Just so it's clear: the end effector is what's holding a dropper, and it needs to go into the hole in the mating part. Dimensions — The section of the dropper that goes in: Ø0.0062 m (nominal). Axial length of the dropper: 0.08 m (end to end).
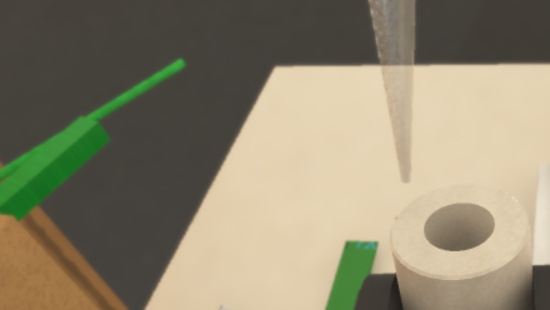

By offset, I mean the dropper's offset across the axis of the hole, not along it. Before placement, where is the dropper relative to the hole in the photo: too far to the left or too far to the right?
It's too far to the left.
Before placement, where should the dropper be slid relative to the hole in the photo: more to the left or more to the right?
It should be slid more to the right.
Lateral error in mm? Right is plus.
-6.5 mm
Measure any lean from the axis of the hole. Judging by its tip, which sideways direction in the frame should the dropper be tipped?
Right
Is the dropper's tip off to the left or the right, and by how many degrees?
The left, 4°
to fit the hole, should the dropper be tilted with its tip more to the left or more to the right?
right
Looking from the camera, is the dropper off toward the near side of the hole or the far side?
Near side
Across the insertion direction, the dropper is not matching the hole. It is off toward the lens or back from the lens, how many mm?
Toward the lens, 2.1 mm.
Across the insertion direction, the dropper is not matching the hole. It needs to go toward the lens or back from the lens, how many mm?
Back from the lens, 2.1 mm.
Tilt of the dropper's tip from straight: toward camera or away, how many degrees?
Toward, 6°
